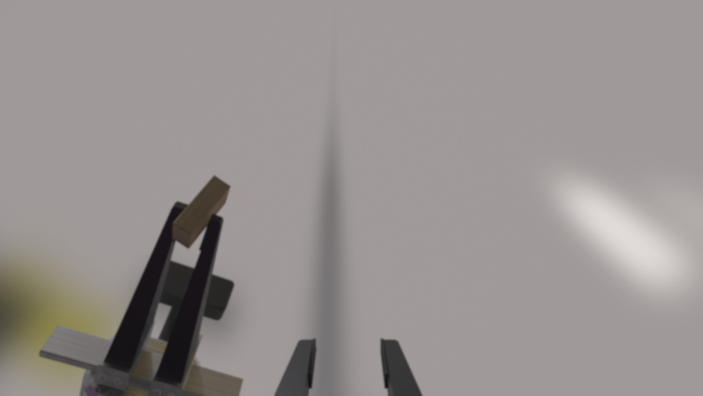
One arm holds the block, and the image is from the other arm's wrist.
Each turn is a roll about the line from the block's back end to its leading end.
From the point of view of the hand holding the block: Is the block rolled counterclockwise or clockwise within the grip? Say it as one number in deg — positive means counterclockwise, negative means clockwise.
15.1
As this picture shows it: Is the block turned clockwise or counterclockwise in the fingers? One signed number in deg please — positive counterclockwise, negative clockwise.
-15.1
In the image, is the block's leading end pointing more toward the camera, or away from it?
Toward
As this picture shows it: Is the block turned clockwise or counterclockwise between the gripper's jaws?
Clockwise
